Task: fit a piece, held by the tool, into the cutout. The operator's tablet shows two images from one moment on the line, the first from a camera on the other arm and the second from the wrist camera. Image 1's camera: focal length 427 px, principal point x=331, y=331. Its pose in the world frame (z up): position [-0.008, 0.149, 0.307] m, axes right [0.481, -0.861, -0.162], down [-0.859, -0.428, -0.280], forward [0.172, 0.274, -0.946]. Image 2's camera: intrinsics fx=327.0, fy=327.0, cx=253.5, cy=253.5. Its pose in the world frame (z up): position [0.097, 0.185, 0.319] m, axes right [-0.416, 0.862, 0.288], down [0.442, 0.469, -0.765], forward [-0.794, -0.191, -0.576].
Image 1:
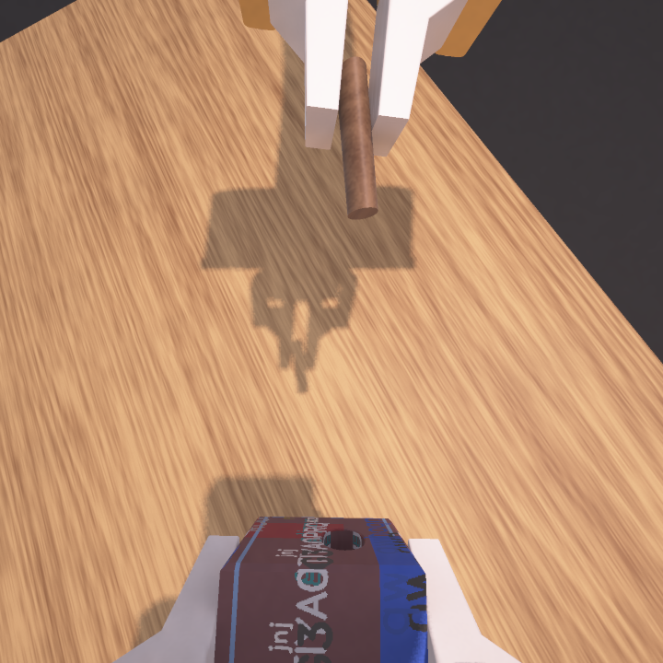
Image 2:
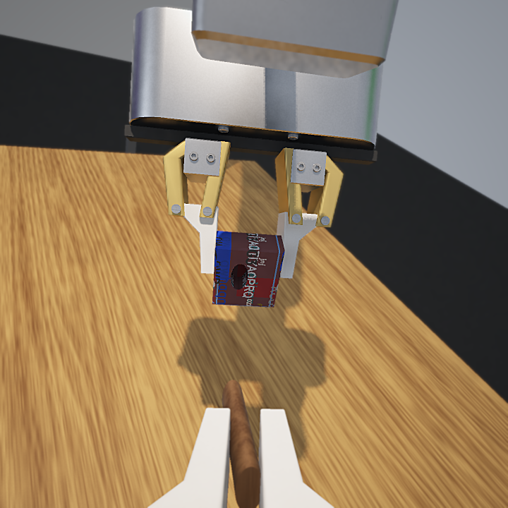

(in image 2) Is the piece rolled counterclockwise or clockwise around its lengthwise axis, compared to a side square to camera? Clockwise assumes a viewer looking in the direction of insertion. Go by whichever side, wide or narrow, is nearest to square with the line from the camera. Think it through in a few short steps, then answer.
Across its leading end, its midline runs from x=222, y=399 to x=242, y=397
Square to the camera, that would run from x=222, y=401 to x=242, y=396
So it's rolled about 9° clockwise
So: clockwise
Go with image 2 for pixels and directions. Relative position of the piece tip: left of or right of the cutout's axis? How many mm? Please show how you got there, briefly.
Leading end at x=232, y=398, cutout at x=239, y=277
Gap along the axis ≈ 70.6 mm
Pushed straight in, it lands at x=233, y=270
Its miss has a component of 6.2 px left
Scale that way ≈ 1.96 px/mm
Offset = 6.2 / 1.96 = 3.2 mm
So: left, 3.2 mm
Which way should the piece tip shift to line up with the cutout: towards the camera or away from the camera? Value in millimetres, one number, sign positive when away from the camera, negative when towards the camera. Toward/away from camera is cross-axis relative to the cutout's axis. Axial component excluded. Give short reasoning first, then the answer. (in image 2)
Image 2: leading end at x=232, y=398, cutout at x=239, y=277
Image 1: leading end at x=362, y=214, cutout at x=343, y=538
Let g be the gap along the axis, d the offset away from image 2's camera, and s the offset to the right in image 2
s ≈ -3.1 mm
In image 2 it looks 39.3 mm out along the axis: 0.61 g + 0.79 d + 0.01 s = 39.3
In image 1 it looks 67.6 mm out along the axis: 0.97 g + 0.24 d - 0.03 s = 67.6
Solving: g = 70.8 mm, d = -4.9 mm
So: 4.9
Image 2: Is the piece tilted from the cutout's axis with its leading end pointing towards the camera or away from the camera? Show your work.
If it were straight, the piece would be seen about 57° from end-on
It's seen about 41° from end-on
Its back end leans 57 - 41 = 16° towards the camera, so its leading end points away from the camera
So: away
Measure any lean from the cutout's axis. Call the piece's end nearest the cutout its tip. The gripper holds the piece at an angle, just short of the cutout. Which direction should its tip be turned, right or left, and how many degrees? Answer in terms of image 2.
Right, 8 degrees
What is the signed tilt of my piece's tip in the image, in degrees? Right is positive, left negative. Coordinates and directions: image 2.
-8°
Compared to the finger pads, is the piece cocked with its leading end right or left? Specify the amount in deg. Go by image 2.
left, 11 degrees
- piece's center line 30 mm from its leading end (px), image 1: x=351, y=78
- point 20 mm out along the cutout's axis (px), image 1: x=344, y=438
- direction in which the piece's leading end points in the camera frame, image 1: [0.09, 0.99, 0.09]
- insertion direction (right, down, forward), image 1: [-0.02, 0.98, -0.21]
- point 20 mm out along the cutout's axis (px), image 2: x=239, y=303
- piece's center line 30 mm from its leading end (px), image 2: x=248, y=486
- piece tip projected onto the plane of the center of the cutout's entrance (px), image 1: x=361, y=544
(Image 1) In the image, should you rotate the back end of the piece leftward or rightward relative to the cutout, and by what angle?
Rightward, 5°
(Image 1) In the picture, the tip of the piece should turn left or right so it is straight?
left
